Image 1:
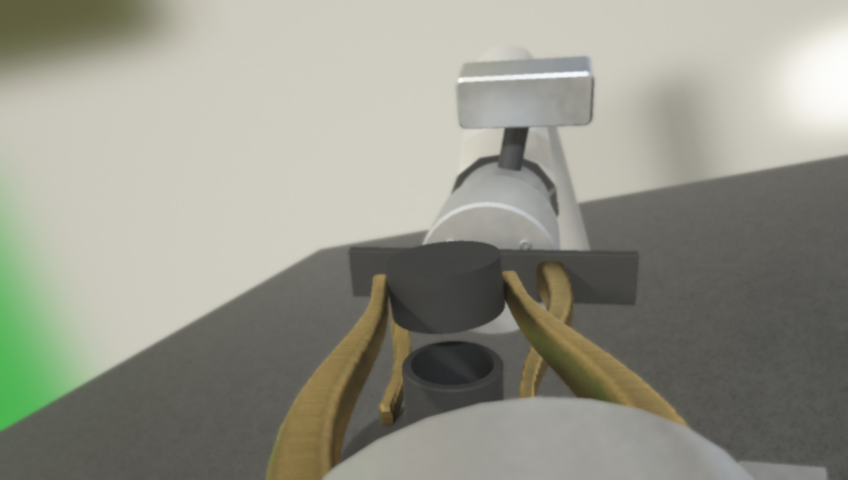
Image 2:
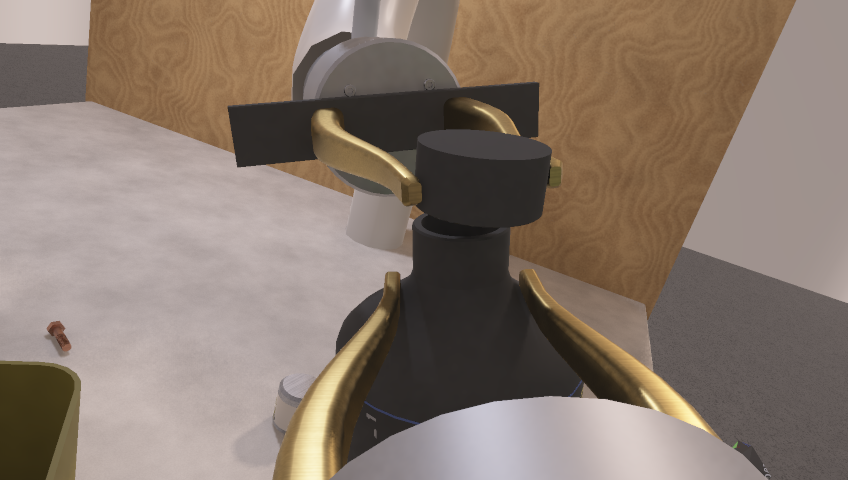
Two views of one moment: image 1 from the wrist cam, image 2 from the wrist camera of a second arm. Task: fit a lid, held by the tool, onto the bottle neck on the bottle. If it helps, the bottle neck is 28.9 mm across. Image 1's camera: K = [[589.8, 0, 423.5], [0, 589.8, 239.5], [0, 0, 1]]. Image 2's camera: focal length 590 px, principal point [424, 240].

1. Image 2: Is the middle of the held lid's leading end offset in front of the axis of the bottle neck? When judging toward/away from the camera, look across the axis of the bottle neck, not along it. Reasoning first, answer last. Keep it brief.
Image 2: leading end at [477, 205], bottle neck at [461, 222]
Image 1: leading end at [448, 309], bottle neck at [452, 363]
Let g be the gap along the axis, d the offset away from image 2's camera, and s the offset to the right in image 2
s ≈ 4.4 mm
In image 2 it looks 4.5 mm out along the axis: 0.94 g + 0.33 d = 4.5
In image 1 it looks 15.8 mm out along the axis: 0.88 g - 0.46 d + 0.13 s = 15.8
Solving: g = 9.8 mm, d = -14.3 mm
So: yes
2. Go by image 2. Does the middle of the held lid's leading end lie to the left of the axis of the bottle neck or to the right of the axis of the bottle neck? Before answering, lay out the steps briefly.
Leading end at [477, 205], bottle neck at [461, 222]
Gap along the axis ≈ 9.9 mm
Pushed straight on, it lands at [476, 240]
Its miss has a component of 15.7 px to the right
Scale that way ≈ 3.55 px/mm
Offset = 15.7 / 3.55 = 4.4 mm
So: right
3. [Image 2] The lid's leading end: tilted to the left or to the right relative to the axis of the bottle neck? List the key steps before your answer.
Leading end at [477, 205]
10 mm back along its center line: [481, 168]
If it were straight, that would be at [478, 168]
The difference has a component of 3.1 px to the right
At about 3.88 px/mm, that's 3.1 / 3.88 = 0.8 mm
Its tail end leans asin(0.8 / 10) = 5° that way, so its leading end points to the left
So: left
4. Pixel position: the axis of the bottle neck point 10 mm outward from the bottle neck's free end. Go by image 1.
[451, 331]
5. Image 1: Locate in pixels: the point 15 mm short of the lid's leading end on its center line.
[442, 263]
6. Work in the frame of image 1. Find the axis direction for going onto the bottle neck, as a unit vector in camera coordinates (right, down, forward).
[0.05, 0.96, 0.29]
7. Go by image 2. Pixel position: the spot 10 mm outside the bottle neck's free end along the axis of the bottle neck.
[461, 189]
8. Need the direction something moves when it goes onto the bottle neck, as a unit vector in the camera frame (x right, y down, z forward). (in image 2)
[0.01, 0.93, 0.36]
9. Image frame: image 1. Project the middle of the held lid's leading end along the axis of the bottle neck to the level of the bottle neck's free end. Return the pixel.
[449, 339]
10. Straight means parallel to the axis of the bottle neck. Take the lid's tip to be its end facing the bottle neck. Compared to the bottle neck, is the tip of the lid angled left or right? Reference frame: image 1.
Right.
